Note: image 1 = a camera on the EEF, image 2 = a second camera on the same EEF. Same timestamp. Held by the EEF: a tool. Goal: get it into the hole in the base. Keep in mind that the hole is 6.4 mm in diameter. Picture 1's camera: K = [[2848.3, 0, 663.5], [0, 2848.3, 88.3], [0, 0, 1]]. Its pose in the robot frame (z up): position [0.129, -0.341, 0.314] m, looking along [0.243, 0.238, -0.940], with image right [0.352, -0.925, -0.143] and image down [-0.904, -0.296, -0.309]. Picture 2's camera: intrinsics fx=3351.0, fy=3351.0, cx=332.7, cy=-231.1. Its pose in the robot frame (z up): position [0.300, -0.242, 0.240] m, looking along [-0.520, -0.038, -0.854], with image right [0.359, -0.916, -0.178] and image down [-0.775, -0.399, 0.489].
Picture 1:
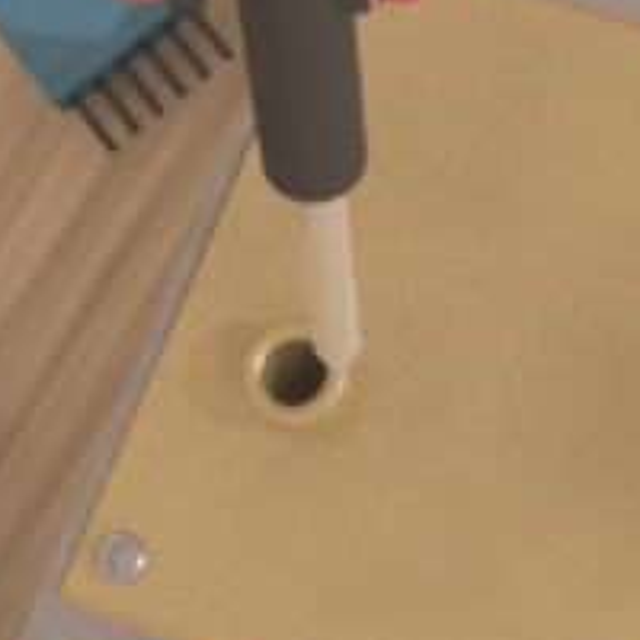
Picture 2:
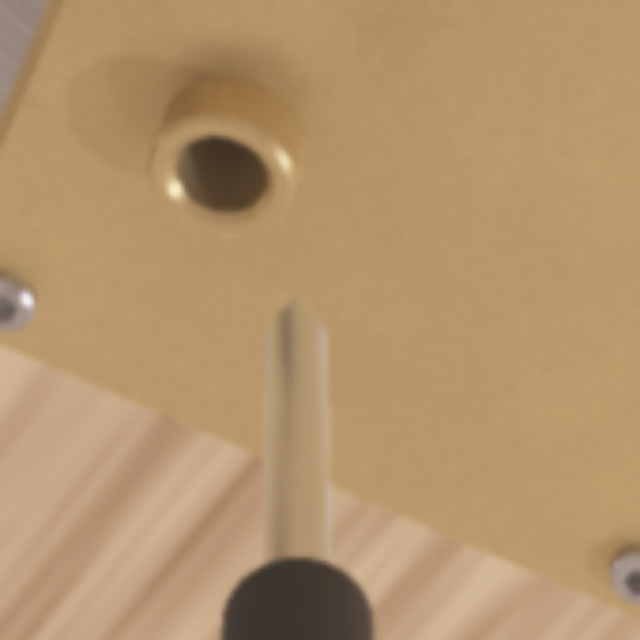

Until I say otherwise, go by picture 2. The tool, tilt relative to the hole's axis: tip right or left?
left
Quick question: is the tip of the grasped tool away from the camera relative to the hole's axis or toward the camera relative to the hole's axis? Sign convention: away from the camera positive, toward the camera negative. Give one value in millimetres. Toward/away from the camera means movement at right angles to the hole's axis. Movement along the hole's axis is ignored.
0.5
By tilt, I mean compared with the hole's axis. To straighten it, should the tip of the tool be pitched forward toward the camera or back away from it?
The tip should be pitched forward toward the camera.
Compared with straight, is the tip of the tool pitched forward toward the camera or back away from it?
The tip is pitched back away from the camera.
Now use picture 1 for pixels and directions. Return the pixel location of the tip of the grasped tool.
(340, 372)
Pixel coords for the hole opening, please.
(292, 370)
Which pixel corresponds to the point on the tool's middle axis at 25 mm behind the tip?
(324, 243)
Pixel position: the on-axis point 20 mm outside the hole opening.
(230, 321)
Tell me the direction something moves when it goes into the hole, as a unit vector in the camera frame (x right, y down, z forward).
[0.14, 0.31, 0.94]
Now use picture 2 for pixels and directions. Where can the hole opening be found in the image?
(219, 179)
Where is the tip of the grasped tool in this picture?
(295, 297)
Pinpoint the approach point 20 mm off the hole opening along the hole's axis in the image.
(153, 369)
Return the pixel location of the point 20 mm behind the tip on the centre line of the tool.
(296, 447)
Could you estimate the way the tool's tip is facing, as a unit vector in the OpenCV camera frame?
[-0.01, -0.30, 0.95]
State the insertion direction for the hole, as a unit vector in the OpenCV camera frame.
[0.18, -0.49, 0.85]
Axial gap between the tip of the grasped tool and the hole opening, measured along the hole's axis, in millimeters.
8.6 mm
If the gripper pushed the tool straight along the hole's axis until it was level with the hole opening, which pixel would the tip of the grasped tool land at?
(319, 218)
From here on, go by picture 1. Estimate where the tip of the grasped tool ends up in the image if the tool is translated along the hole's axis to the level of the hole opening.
(363, 392)
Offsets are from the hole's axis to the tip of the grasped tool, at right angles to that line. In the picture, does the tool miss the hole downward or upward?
It misses downward in the picture.
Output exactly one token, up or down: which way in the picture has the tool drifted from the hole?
down
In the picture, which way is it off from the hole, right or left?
right
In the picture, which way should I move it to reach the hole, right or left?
left
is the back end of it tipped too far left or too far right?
right
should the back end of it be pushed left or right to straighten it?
left
